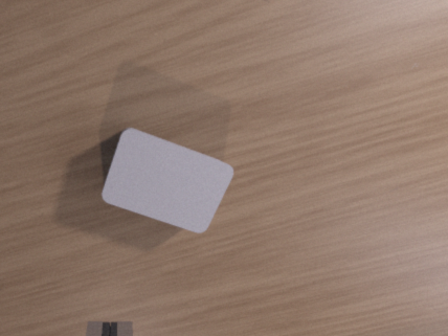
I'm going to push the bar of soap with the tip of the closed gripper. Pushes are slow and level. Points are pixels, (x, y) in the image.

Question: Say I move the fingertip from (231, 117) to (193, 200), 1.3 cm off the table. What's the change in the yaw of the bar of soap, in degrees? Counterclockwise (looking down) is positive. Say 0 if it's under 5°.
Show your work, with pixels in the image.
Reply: In the image, it goes mostly down.
The center of mass is at (164, 180).
The push's line passes right of the center of mass.
Pushing down, right of the center of mass, turns it clockwise.
Answer: -38
